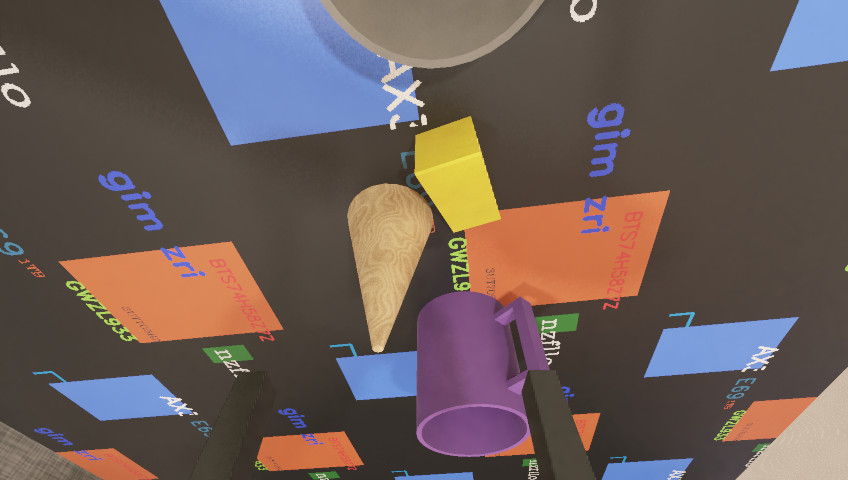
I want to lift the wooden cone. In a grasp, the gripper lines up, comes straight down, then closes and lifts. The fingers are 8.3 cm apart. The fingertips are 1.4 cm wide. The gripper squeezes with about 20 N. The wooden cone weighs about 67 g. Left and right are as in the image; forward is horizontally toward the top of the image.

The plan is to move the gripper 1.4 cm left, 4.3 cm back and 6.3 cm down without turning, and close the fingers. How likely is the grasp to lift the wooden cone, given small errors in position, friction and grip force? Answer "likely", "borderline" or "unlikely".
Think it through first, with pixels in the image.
Open fingertips: (301, 317) and (459, 317)
Their height above the table: 8.9 cm
Way in: clear.
The fingers overlap it by 1.7 cm from their tips.
Width at the pads: 1.4 cm
Once gripped, the pads press on it about 15° from head-on.
Weight: about 67 g
Center of mass: (387, 247), 0.1 cm horizontally from the middle of where it's gripped
The pads can hold that.
Answer: likely

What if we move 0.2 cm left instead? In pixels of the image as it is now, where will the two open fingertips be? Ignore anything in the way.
(265, 383) and (518, 381)

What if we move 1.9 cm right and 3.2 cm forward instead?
(311, 320) and (611, 319)

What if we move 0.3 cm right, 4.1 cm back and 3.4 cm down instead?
(321, 364) and (500, 363)

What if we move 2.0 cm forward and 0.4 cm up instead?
(250, 357) and (538, 356)

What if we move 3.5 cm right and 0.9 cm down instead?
(381, 357) and (619, 356)

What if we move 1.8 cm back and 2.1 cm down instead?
(298, 358) and (506, 358)

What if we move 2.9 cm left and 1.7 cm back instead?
(202, 409) and (435, 408)
